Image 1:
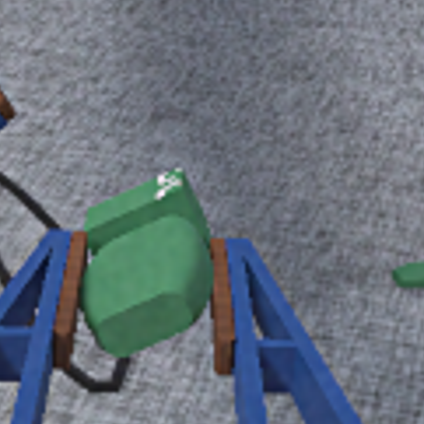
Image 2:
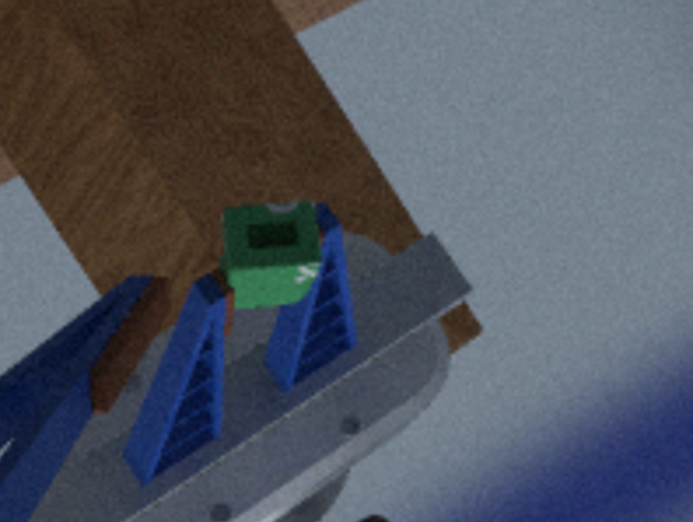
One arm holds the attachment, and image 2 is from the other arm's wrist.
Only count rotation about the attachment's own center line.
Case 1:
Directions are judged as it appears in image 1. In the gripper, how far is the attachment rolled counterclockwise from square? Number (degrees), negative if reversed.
28
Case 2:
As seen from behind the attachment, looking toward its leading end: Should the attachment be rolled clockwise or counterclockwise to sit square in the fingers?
Clockwise
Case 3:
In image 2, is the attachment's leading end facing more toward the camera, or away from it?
Toward
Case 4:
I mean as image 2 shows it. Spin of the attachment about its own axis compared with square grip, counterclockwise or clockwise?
Clockwise
